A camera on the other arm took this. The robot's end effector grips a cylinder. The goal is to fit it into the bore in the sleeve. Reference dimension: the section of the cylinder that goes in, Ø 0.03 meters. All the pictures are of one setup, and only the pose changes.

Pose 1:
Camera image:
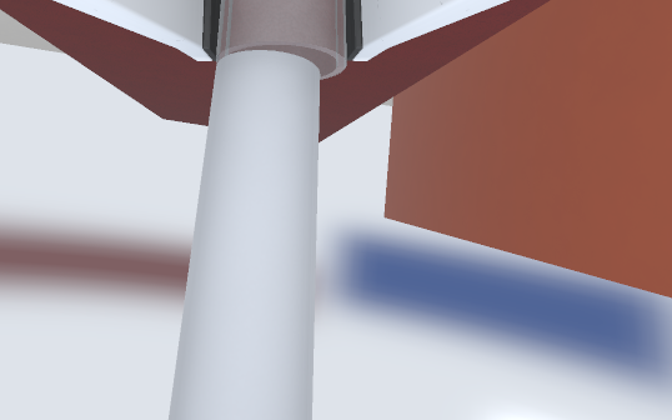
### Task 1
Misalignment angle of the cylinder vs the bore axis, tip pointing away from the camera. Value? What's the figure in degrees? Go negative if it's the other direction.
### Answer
+5
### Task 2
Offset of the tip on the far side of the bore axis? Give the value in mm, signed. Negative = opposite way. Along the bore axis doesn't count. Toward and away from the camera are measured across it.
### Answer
+1.7
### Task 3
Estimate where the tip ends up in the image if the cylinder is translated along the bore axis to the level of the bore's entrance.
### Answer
(268, 66)
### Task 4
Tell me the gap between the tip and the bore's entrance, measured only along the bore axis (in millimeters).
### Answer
1.9 mm

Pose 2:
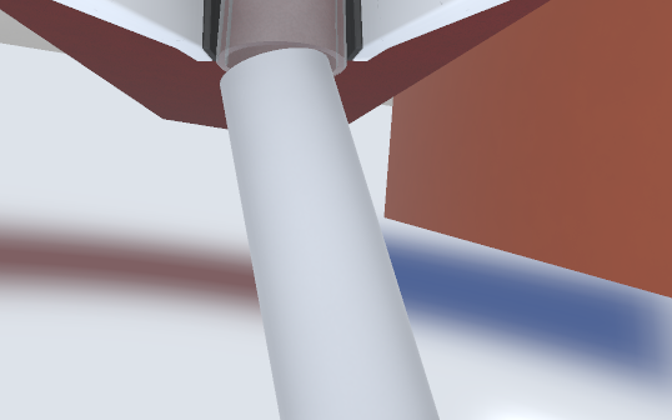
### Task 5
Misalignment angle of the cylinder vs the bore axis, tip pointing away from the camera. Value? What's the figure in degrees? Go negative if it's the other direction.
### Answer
+7
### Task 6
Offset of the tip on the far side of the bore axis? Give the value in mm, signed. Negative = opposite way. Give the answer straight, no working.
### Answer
-6.1
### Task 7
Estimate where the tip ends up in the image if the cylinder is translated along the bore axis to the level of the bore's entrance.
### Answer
(275, 57)
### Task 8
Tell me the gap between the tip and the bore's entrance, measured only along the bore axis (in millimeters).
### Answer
5.1 mm

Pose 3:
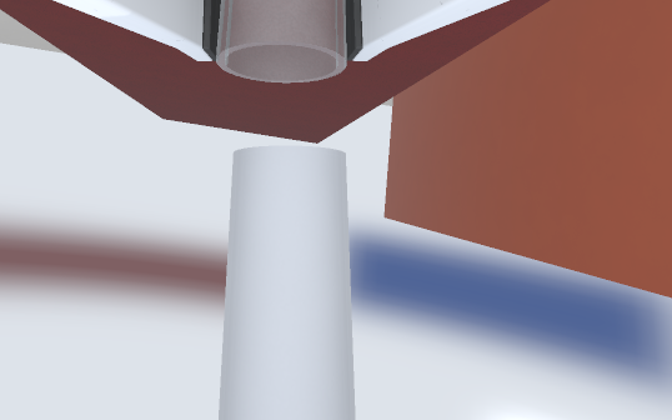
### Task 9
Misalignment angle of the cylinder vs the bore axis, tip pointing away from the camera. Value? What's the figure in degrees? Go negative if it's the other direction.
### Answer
+1
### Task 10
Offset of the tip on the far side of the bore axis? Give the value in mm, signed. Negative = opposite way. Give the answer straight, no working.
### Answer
+0.2
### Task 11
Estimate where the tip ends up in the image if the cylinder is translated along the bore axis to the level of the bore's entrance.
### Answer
(291, 65)
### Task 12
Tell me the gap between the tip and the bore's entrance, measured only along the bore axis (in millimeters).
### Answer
25.1 mm

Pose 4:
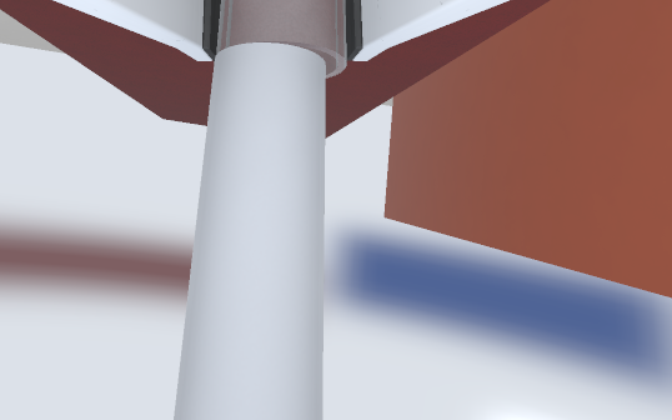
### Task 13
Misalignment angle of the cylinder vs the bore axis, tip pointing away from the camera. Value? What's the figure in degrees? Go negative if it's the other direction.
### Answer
+2
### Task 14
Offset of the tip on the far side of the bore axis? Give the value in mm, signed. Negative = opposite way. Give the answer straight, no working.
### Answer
-6.8
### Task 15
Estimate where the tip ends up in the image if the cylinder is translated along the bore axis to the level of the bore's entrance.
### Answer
(270, 56)
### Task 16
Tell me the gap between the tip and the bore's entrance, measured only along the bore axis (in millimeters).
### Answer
2.2 mm

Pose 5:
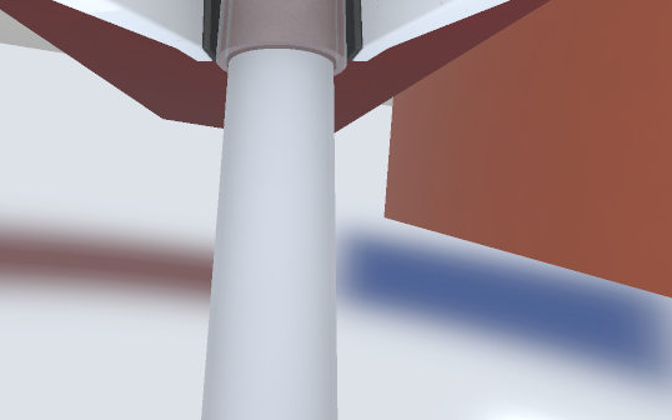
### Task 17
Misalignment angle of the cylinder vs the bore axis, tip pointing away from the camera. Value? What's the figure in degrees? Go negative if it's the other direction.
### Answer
0
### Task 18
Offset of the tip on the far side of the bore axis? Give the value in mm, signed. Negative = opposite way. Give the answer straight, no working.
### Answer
0.0
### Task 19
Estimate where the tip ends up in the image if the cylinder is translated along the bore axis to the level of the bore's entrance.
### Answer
(281, 64)
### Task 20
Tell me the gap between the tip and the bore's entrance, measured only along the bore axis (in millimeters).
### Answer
0.6 mm

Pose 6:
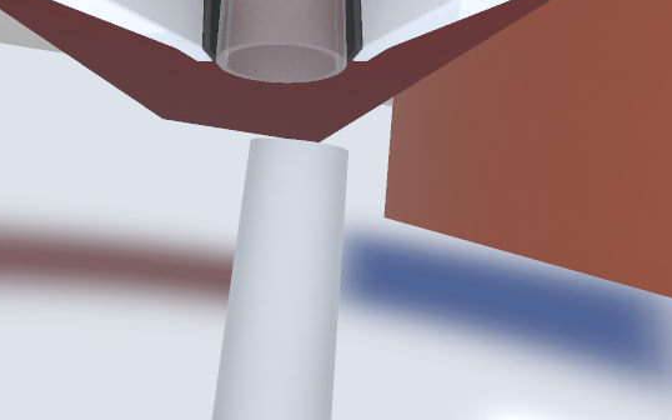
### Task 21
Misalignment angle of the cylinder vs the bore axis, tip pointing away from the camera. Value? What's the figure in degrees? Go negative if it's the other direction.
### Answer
-1
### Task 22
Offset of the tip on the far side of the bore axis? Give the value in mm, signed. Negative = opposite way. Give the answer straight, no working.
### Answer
+16.2
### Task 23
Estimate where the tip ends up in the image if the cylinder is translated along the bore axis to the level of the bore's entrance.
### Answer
(300, 81)
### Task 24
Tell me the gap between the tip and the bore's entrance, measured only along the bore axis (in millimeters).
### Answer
20.7 mm

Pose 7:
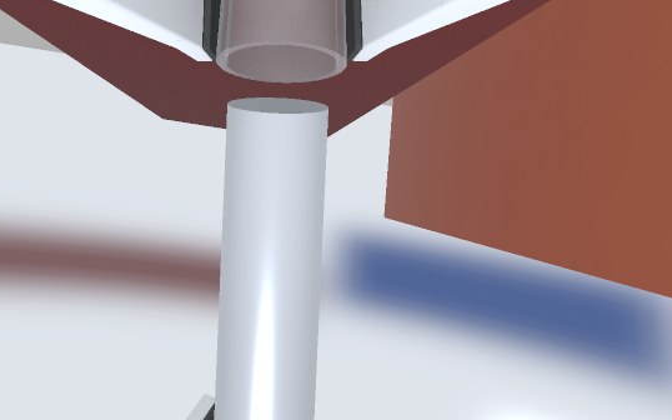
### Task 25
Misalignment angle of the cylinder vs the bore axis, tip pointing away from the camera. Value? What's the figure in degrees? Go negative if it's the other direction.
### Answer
-22
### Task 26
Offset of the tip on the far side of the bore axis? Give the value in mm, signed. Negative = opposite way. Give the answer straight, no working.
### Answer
+8.5
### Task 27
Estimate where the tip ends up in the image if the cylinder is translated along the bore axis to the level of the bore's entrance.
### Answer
(279, 73)
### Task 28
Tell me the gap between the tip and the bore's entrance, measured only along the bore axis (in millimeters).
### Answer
9.7 mm

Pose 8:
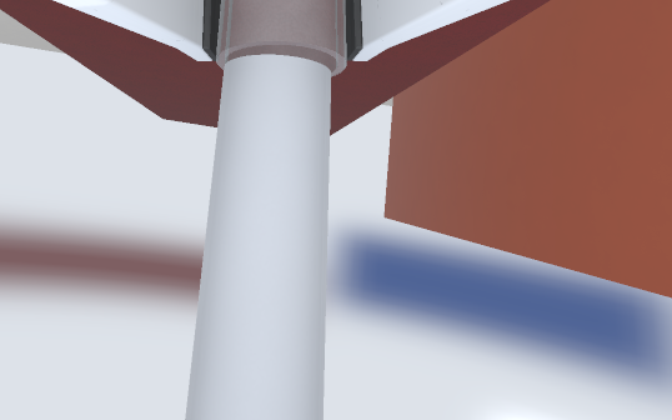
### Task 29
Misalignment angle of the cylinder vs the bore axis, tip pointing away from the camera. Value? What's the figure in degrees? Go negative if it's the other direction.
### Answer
-1
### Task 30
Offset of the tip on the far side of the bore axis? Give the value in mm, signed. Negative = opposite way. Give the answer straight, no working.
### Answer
-2.1
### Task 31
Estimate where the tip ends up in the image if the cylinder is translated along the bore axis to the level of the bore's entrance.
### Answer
(278, 62)
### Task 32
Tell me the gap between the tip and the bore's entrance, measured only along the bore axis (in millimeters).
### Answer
2.8 mm
